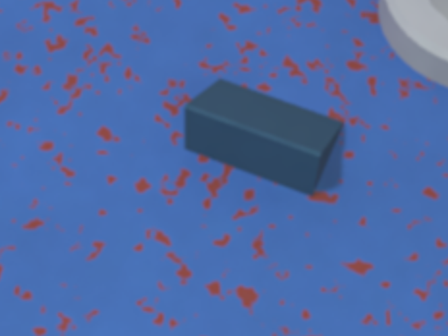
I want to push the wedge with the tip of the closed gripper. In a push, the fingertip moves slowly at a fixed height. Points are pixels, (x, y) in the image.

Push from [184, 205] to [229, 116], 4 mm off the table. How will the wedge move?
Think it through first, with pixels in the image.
In the image, it goes mostly up.
The center of mass is at [261, 132]. Projected to the push's height, it's at [260, 141].
The push's line passes left of the center of mass.
Pushing up, left of the center of mass, turns it clockwise.
Answer: It slides, and turns clockwise by about 50° (seen from above).
